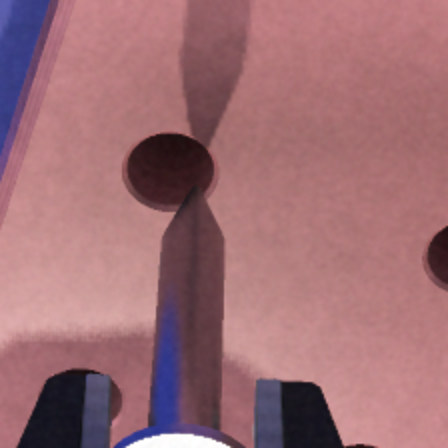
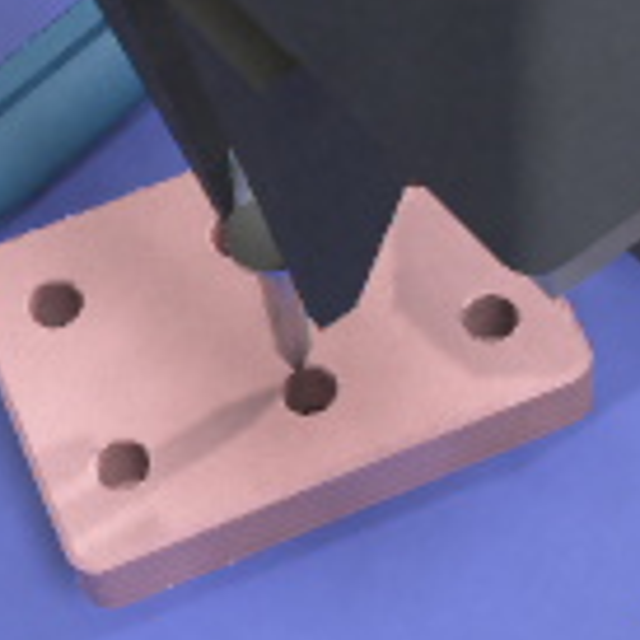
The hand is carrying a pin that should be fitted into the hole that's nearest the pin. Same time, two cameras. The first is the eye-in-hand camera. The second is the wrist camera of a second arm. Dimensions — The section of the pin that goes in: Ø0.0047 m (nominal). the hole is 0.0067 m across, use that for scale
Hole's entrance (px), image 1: (170, 172)
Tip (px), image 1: (195, 189)
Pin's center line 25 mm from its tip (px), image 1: (185, 408)
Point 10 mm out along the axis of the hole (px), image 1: (164, 250)
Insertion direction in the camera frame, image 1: [0.06, -0.54, 0.84]
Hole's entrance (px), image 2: (308, 389)
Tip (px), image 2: (299, 370)
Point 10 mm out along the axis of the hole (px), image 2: (299, 351)
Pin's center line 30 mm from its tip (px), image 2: (272, 247)
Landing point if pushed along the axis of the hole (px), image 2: (300, 376)
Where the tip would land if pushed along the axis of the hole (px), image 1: (196, 177)

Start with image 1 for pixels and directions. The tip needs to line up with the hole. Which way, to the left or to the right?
Left

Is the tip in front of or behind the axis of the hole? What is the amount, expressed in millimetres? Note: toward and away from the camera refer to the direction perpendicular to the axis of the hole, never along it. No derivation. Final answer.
0 mm

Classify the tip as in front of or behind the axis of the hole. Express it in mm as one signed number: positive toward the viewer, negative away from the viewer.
0
